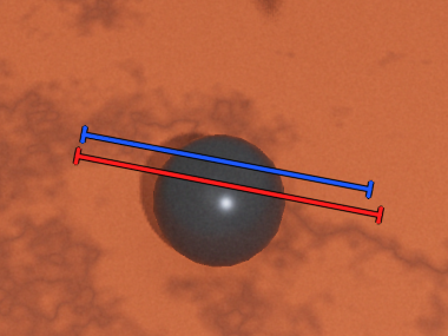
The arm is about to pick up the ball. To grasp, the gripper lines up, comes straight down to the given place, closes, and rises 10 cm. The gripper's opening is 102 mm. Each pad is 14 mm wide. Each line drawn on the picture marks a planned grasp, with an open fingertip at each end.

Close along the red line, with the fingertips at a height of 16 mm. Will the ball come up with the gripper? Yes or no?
Yes
